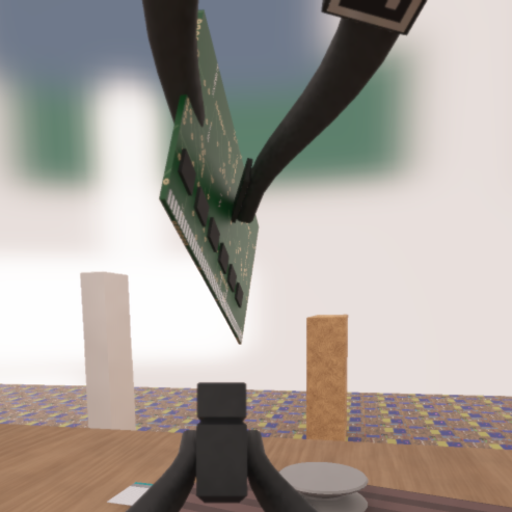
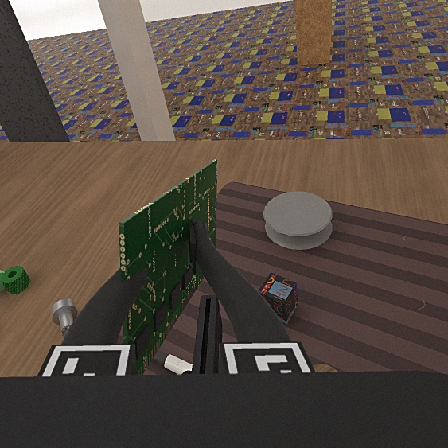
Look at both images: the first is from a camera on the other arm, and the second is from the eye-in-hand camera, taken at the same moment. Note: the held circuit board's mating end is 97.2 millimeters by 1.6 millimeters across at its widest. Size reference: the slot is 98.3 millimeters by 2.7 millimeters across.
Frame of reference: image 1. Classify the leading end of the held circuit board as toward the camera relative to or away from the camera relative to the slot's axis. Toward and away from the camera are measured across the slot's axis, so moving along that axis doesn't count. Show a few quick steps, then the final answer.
Image 1: leading end at (212, 293), slot at (221, 404)
Image 2: leading end at (183, 307), slot at (202, 368)
Let g be the gap along the axis, d the offset away from image 1's camera, and s the offset to the right in image 1
s ≈ -3.0 mm
In image 1 it looks 34.9 mm out along the axis: 1.0 g - 0.09 d = 34.9
In image 2 it looks 23.6 mm out along the axis: 0.71 g + 0.69 d - 0.15 s = 23.6
Solving: g = 34.7 mm, d = -2.2 mm
=> Toward
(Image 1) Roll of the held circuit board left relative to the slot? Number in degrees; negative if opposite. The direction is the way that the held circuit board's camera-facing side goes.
13
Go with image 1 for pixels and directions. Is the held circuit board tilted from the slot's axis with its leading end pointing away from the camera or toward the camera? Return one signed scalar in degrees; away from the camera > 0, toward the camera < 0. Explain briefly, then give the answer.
Leading end at (212, 293)
50 mm back along its center line: (234, 159)
If it were straight, that would be at (212, 148)
The difference has a component of 9.0 px away from the camera
At about 1.77 px/mm, that's 9.0 / 1.77 = 5.1 mm
Its back end leans asin(5.1 / 50) = 6° that way, so its leading end points toward the camera
=> -6
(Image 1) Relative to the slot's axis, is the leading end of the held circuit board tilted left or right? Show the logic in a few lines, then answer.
Leading end at (212, 293)
50 mm back along its center line: (234, 159)
If it were straight, that would be at (212, 148)
The difference has a component of 22.3 px right
At about 2.97 px/mm, that's 22.3 / 2.97 = 7.5 mm
Its back end leans asin(7.5 / 50) = 9° that way, so its leading end points left
=> Left
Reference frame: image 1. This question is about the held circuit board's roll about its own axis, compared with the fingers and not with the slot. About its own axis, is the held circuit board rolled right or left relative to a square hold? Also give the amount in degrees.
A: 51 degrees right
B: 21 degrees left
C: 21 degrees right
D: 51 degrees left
B
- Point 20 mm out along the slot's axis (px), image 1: (221, 341)
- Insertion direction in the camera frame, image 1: [0.00, 0.99, -0.15]
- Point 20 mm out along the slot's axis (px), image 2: (195, 332)
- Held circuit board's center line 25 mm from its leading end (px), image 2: (183, 252)
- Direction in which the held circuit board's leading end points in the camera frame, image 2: [0.00, 0.98, 0.19]
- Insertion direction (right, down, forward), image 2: [0.16, 0.95, 0.27]
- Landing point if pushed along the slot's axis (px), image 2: (195, 372)
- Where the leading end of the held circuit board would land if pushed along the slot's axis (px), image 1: (212, 403)
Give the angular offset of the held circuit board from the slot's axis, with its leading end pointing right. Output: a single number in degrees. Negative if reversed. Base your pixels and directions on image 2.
-10
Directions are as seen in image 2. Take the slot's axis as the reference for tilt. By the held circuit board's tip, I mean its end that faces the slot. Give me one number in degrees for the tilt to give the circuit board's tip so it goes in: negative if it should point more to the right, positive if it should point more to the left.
-10°
